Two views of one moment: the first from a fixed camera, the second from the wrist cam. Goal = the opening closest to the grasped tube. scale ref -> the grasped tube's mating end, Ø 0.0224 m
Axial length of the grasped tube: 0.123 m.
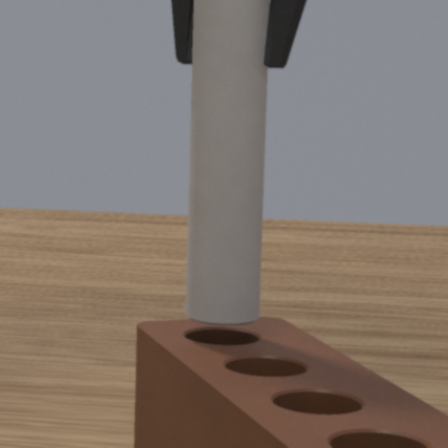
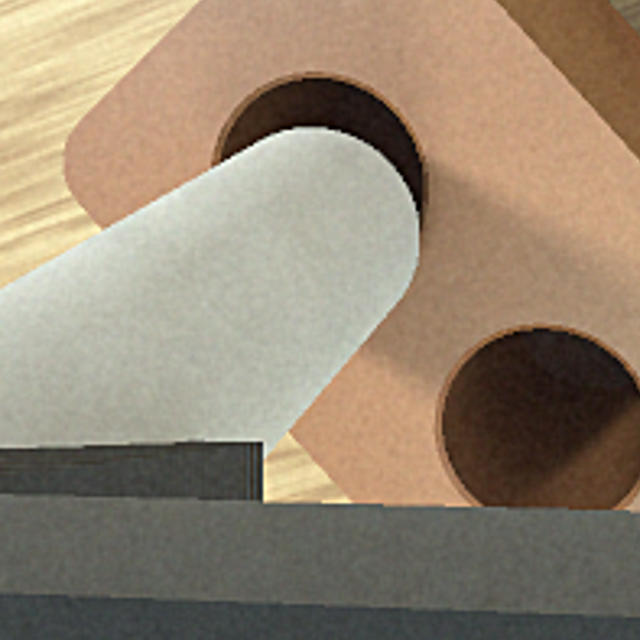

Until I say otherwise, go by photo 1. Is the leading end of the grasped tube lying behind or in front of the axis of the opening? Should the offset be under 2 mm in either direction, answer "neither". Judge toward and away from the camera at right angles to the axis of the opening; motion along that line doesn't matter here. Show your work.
Photo 1: tip at [222, 318], opening at [222, 335]
Photo 2: tip at [317, 232], opening at [318, 184]
Let g be the gap along the axis, d the offset away from photo 1's camera, and s the offset to the right in photo 1
s ≈ -0.2 mm
In photo 1 it looks 5.2 mm out along the axis: 0.97 g + 0.23 d = 5.2
In photo 2 it looks 3.9 mm across the axis (down is positive): -0.97 d + 0.24 s = 3.9
Solving: g = 6.3 mm, d = -4.1 mm
Answer: in front

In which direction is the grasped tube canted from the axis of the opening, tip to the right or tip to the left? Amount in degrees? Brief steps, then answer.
Tip at [222, 318]
50 mm back along its center line: [227, 154]
If it were straight, that would be at [227, 154]
The difference has a component of 0.0 px to the right
At about 3.36 px/mm, that's 0.0 / 3.36 = 0.0 mm
Its rear end leans asin(0.0 / 50) = 0° that way
Answer: 0°

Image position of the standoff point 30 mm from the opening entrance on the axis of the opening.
[225, 239]

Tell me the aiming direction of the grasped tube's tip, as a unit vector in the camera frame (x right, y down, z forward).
[-0.02, 0.99, 0.12]

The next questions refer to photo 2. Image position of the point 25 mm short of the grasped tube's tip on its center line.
[249, 288]

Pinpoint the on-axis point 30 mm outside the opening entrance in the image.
[237, 243]

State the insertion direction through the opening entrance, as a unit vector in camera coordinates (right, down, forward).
[0.19, -0.22, 0.95]

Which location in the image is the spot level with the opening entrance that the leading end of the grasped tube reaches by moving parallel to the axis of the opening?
[331, 219]

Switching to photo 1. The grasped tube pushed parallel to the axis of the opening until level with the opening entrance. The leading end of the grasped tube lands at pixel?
[221, 338]
